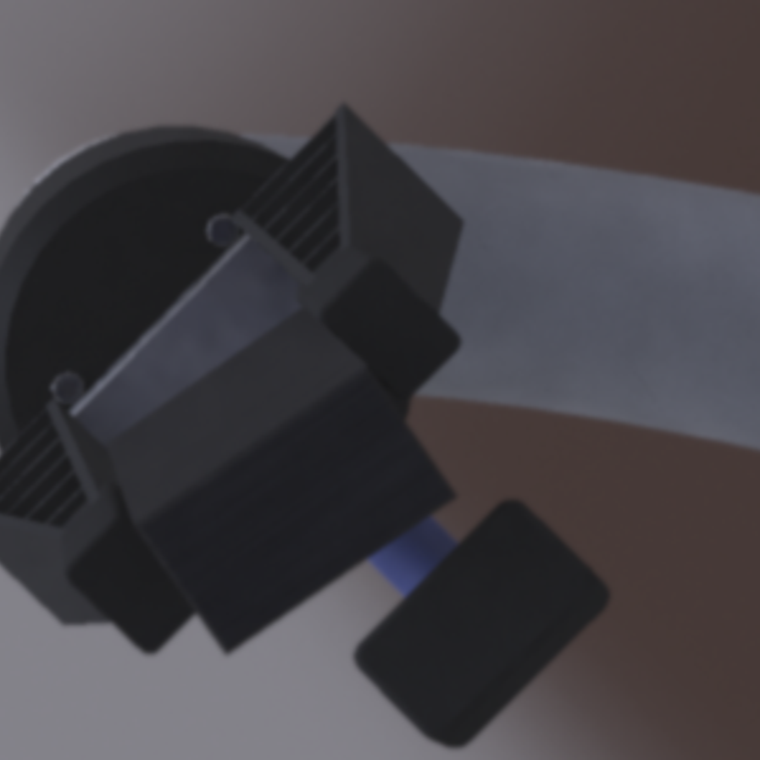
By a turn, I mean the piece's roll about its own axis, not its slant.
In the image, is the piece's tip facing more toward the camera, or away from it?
Toward

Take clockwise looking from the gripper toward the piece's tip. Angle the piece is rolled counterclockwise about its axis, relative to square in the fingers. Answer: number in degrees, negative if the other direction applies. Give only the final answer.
11

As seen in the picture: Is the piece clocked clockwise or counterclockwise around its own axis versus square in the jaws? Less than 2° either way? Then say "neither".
Clockwise

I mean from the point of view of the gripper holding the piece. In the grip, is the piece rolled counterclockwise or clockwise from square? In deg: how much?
Counterclockwise, 11°
